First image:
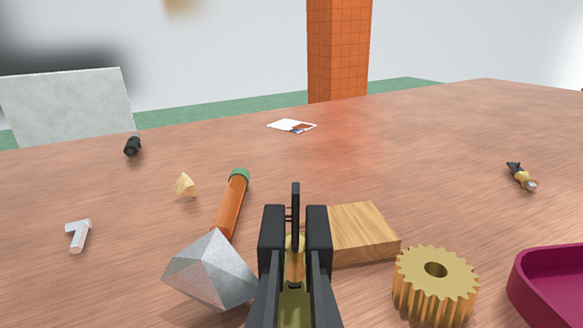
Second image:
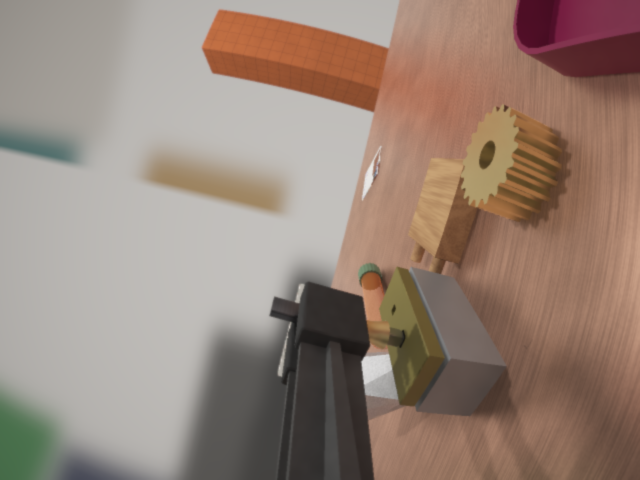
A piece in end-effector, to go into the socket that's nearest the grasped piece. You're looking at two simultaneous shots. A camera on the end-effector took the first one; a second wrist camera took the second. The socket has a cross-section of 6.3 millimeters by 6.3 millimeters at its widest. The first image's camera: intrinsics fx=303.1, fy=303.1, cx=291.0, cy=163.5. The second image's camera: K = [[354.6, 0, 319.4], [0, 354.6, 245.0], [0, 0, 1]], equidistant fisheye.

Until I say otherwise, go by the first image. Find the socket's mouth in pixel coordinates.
x=294, y=283
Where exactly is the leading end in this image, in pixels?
x=294, y=283
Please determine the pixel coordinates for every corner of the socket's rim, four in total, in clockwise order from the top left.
x=288, y=278, x=301, y=278, x=301, y=288, x=288, y=288
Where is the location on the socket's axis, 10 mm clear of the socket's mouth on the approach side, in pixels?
x=294, y=268
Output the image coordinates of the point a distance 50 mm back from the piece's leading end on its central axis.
x=295, y=195
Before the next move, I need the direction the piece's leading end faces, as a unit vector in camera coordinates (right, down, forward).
[0.00, 0.90, 0.43]
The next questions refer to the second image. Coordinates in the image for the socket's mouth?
x=401, y=338
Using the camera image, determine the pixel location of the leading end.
x=401, y=338
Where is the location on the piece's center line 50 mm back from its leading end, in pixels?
x=280, y=308
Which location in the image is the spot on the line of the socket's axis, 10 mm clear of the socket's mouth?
x=378, y=334
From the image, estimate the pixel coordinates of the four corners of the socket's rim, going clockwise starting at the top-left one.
x=403, y=328, x=406, y=337, x=400, y=349, x=397, y=339
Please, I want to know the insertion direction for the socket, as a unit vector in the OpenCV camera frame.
[0.96, 0.25, 0.09]
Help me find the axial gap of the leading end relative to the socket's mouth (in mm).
0.2 mm
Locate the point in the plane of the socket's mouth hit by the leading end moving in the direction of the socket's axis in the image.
x=401, y=339
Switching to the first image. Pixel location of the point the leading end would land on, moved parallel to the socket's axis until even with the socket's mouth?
x=294, y=283
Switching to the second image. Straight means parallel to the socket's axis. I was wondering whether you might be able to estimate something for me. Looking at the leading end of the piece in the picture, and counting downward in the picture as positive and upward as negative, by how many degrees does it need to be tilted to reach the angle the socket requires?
-2°
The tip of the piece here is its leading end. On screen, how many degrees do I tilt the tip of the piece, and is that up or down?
2°, up
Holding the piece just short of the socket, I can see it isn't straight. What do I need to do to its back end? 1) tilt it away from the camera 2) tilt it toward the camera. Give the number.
1
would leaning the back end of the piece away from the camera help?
yes
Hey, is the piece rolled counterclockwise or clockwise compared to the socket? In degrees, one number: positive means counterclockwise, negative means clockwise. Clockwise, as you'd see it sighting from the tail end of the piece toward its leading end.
-1
